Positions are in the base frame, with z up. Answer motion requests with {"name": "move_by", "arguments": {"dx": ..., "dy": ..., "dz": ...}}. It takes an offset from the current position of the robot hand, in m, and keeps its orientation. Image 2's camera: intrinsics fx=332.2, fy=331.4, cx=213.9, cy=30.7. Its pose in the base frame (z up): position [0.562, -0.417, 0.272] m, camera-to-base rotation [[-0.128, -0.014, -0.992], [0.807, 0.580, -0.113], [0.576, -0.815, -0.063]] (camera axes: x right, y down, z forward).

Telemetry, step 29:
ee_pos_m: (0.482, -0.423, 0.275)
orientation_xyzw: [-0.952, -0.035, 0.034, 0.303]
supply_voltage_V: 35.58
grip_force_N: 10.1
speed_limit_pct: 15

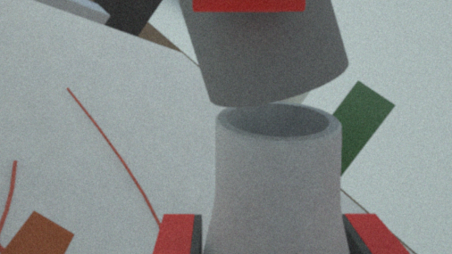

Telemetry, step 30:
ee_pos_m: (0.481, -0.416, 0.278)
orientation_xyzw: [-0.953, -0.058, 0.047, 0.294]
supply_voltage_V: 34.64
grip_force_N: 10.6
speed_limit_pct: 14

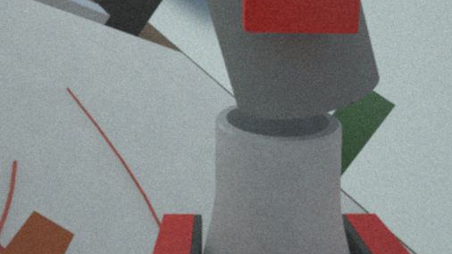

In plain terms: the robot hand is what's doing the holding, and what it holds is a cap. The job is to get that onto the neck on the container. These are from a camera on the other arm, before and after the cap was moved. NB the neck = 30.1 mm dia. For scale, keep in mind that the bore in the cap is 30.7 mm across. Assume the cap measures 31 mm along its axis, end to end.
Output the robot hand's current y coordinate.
-0.416
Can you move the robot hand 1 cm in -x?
{"name": "move_by", "arguments": {"dx": -0.010, "dy": 0.000, "dz": 0.000}}
